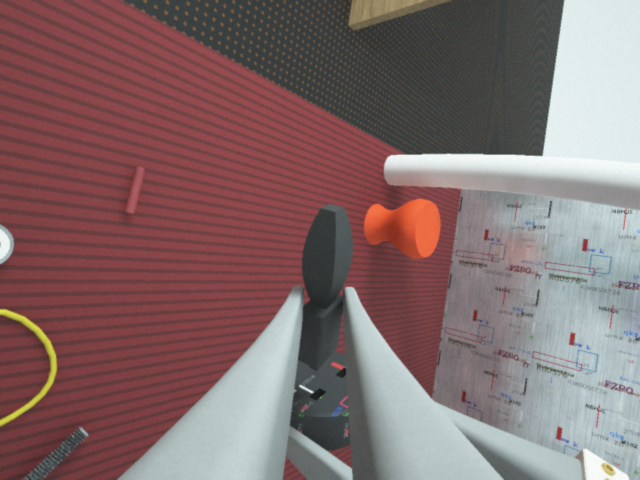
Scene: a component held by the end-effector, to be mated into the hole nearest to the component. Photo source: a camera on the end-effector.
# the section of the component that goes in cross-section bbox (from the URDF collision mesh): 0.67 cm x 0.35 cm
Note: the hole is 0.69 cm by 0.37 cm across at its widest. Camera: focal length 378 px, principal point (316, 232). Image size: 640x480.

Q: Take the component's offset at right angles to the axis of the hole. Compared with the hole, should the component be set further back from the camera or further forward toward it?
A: Further back
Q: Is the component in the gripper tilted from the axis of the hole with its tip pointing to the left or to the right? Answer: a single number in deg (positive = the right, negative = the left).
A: -3
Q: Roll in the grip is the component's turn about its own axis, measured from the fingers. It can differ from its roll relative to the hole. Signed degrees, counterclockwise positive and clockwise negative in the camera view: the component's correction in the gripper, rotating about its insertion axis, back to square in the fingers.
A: 30°
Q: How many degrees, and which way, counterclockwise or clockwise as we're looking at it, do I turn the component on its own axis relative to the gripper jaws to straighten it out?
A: 30 degrees counterclockwise
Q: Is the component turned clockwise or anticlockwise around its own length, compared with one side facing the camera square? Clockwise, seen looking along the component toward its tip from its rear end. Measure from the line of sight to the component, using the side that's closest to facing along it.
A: clockwise
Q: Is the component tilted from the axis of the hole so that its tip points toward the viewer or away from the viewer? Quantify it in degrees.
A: 9° away
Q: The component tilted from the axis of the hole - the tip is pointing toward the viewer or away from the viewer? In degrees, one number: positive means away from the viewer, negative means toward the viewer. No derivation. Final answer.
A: 9
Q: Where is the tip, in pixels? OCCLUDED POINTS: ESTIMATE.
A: (317, 364)
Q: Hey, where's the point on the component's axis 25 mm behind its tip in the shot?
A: (322, 309)
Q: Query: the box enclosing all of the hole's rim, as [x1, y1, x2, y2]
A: [308, 388, 326, 400]
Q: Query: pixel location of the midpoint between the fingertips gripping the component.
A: (323, 298)
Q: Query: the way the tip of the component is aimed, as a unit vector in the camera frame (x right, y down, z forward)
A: [-0.07, 0.92, 0.39]
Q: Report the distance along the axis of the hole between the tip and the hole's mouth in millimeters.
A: 15.7 mm
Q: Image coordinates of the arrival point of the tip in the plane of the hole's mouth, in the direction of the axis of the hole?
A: (316, 399)
